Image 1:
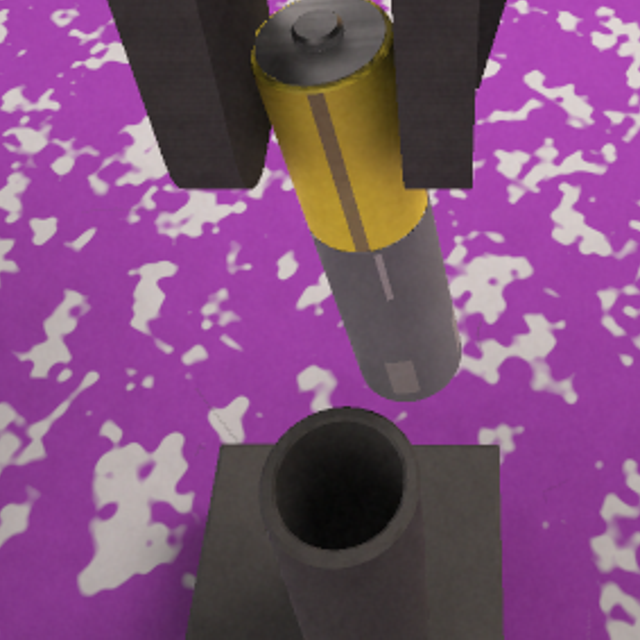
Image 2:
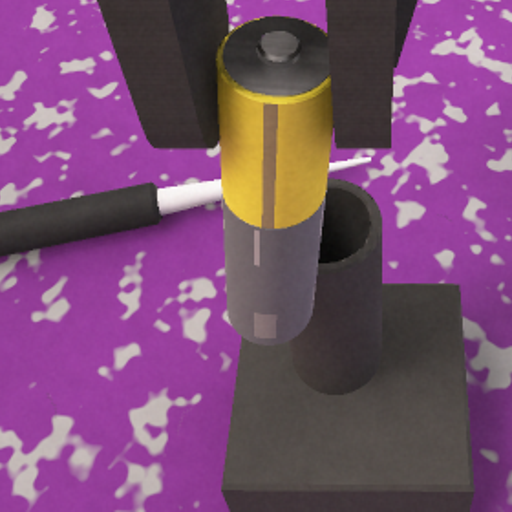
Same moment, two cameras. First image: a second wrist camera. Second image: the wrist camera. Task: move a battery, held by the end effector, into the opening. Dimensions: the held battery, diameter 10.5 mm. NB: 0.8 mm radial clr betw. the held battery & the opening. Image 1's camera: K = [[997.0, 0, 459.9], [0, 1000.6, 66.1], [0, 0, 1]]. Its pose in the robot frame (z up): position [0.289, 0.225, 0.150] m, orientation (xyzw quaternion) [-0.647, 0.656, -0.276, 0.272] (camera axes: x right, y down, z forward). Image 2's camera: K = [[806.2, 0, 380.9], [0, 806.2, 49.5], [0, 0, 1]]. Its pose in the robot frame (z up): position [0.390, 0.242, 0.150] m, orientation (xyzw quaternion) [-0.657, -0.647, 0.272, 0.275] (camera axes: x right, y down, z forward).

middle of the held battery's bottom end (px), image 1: (410, 355)
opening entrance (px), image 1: (339, 481)
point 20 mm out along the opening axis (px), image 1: (318, 373)
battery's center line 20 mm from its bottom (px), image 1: (377, 238)
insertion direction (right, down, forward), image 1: [0.00, 0.71, 0.70]
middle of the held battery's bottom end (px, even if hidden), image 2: (270, 305)
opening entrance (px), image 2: (326, 222)
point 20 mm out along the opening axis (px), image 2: (318, 126)
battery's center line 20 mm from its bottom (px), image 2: (273, 214)
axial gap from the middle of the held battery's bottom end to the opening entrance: 1 mm
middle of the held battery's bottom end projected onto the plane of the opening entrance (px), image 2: (270, 308)
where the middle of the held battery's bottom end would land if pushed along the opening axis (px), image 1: (411, 359)
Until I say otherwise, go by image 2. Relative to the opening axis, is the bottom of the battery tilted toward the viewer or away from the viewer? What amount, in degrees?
1° away
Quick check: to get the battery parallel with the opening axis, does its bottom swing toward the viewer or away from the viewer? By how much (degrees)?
1° toward
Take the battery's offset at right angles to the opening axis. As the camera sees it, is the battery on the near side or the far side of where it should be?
the near side
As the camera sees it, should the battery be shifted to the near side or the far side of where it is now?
the far side
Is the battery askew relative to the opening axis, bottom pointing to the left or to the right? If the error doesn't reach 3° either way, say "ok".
left
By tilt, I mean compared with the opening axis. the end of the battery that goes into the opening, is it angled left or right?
left
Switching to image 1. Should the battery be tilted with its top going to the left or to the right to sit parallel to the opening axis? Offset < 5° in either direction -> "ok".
right
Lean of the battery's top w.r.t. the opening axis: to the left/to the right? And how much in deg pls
6° left
